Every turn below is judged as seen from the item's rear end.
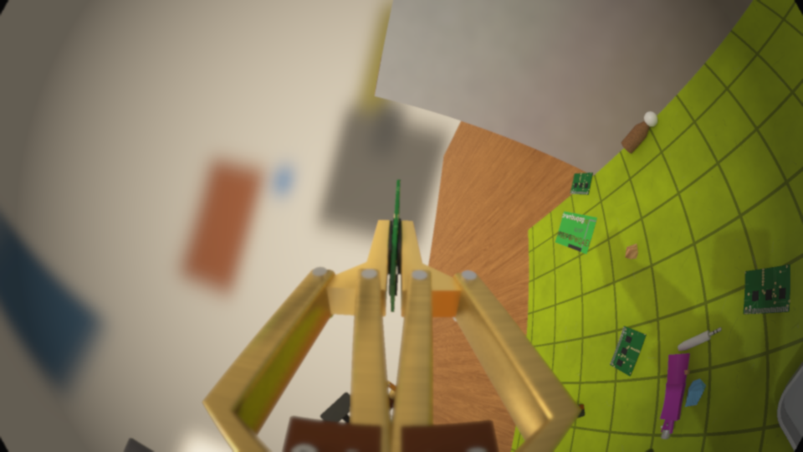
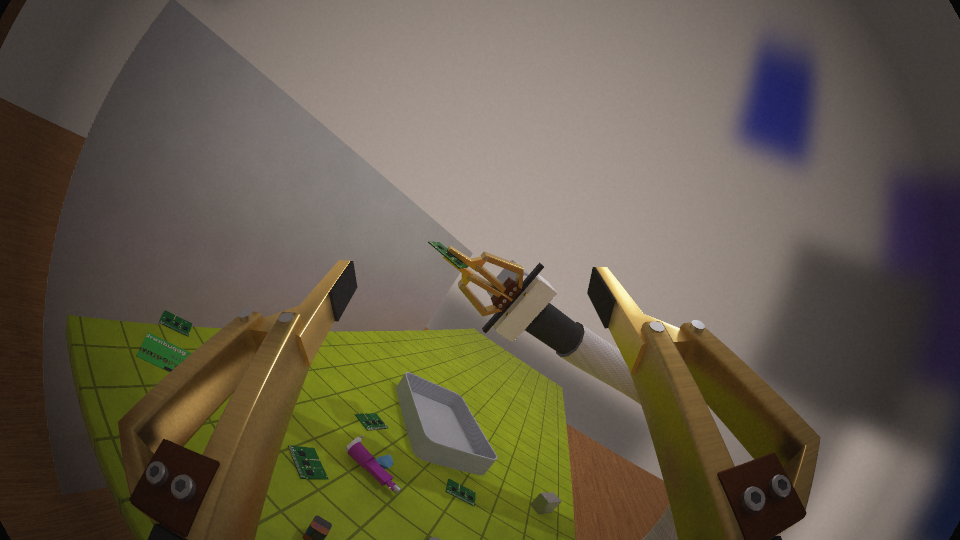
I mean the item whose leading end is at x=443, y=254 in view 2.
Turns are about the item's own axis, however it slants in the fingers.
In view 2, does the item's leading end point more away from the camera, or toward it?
toward

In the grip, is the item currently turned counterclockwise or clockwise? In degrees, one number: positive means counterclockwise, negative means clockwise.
-2
